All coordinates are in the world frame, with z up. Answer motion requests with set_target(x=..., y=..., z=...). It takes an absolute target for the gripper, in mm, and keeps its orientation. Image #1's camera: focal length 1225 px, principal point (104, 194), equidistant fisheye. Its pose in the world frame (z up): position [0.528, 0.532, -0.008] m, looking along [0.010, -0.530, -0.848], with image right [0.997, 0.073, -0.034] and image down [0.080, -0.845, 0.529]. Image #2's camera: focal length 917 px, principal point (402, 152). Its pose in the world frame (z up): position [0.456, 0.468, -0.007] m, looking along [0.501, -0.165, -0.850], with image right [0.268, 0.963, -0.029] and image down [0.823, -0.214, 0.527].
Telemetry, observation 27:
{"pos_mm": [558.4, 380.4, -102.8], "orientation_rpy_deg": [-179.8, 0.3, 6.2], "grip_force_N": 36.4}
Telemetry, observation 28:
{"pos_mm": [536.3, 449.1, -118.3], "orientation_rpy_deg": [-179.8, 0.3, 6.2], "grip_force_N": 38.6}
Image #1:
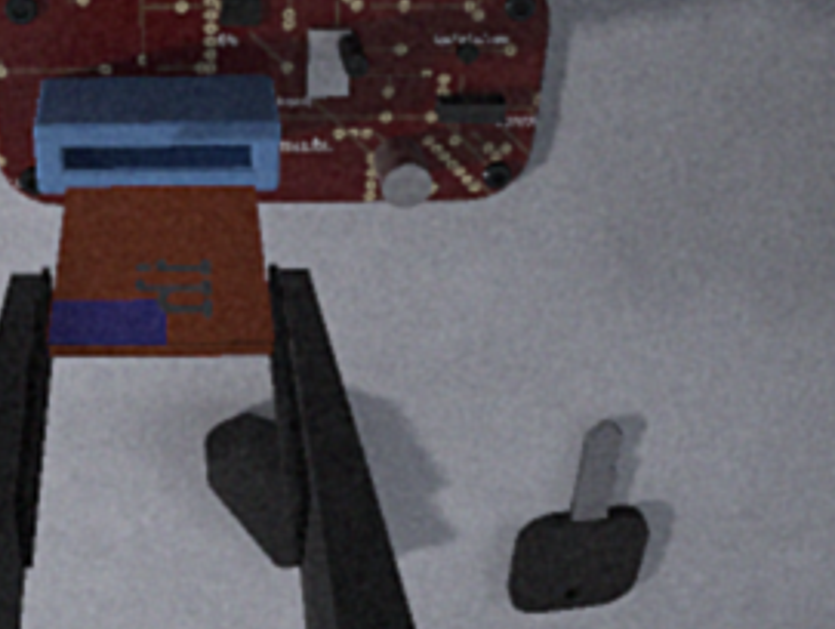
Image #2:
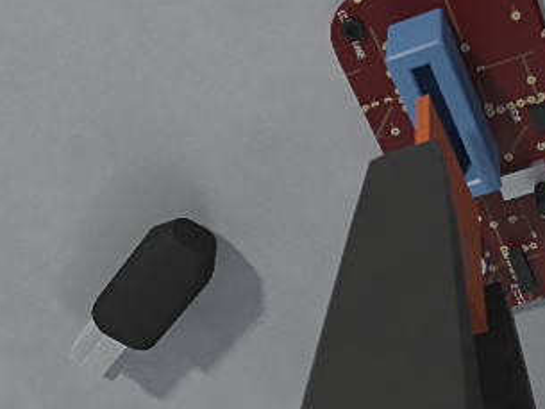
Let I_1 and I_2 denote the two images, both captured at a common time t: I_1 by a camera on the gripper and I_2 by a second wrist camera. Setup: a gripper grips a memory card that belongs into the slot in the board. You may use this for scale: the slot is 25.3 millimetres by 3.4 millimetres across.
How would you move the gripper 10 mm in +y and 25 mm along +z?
set_target(x=536.3, y=459.1, z=-93.3)
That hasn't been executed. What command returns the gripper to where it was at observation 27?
set_target(x=558.4, y=380.4, z=-102.8)
